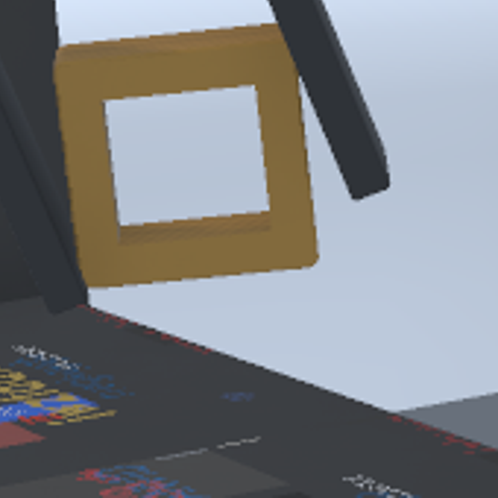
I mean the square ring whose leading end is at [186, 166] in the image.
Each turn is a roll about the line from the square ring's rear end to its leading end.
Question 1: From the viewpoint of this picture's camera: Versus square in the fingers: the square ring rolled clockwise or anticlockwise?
Clockwise
